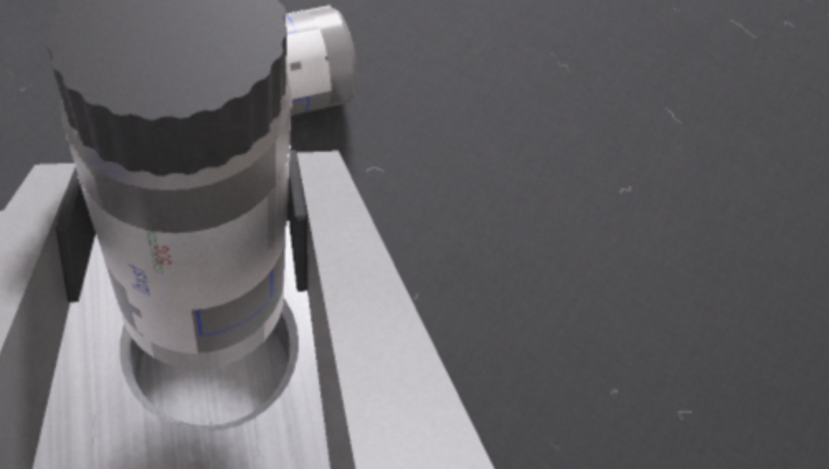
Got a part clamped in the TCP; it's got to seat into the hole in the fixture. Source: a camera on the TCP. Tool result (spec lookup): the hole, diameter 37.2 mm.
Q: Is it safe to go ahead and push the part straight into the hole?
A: Yes. It's lined up and straight, so push it straight in.
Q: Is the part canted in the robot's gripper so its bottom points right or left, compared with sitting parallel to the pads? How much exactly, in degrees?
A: Left, 0.4°
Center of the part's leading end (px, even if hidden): (202, 294)
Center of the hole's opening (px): (209, 341)
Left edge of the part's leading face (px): (130, 305)
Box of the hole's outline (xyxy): [128, 269, 290, 422]
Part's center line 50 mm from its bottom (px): (183, 149)
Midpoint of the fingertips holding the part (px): (190, 189)
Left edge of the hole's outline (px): (128, 353)
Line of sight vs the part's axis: 27.2°
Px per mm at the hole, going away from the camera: 4.1
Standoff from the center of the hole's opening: 25.1 mm
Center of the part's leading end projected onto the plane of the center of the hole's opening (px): (209, 345)
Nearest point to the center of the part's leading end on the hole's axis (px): (202, 290)
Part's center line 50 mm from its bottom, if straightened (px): (182, 148)
